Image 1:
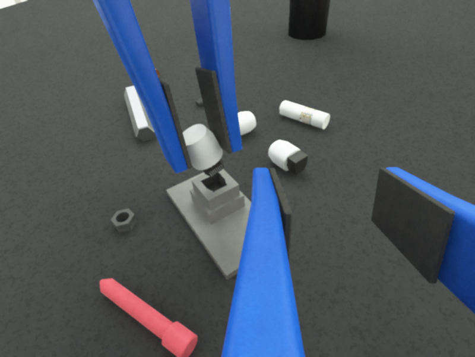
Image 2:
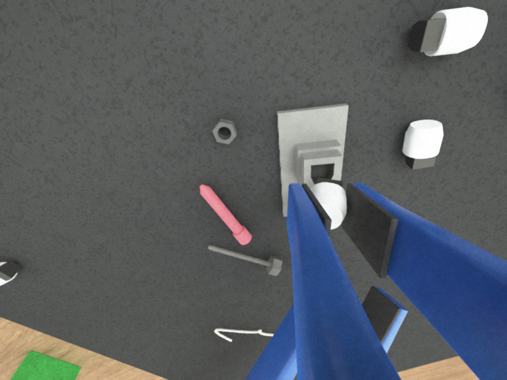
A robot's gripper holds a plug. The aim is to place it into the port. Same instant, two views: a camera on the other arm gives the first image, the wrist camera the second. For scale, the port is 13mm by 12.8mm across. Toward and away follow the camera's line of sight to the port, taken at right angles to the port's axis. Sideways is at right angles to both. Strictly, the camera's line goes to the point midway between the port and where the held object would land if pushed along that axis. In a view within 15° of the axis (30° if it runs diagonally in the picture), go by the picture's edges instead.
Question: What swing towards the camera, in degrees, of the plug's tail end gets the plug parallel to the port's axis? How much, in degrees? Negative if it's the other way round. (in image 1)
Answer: -3

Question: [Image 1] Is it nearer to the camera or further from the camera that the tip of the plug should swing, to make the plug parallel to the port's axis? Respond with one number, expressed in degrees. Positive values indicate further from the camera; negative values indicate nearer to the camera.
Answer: -3

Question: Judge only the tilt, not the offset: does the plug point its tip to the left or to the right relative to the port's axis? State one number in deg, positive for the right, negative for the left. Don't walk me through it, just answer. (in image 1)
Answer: +18

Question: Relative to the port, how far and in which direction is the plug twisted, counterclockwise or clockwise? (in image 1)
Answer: It's twisted 6° clockwise.

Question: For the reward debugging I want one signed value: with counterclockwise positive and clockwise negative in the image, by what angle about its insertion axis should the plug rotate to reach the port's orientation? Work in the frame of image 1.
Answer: 6°

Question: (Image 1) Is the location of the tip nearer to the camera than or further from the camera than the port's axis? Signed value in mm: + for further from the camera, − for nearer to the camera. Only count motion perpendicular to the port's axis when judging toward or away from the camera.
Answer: -1

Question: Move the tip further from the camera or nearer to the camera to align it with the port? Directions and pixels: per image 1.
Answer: Further
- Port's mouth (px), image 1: (214, 182)
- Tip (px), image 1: (213, 167)
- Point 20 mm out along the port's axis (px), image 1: (210, 157)
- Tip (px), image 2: (328, 188)
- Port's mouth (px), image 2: (322, 174)
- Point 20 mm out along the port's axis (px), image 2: (331, 193)
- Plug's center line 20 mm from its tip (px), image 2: (325, 209)
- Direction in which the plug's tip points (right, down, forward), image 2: [0.31, -0.50, 0.81]
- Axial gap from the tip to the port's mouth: 14 mm
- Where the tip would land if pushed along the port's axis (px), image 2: (322, 176)
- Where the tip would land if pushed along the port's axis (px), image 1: (216, 183)
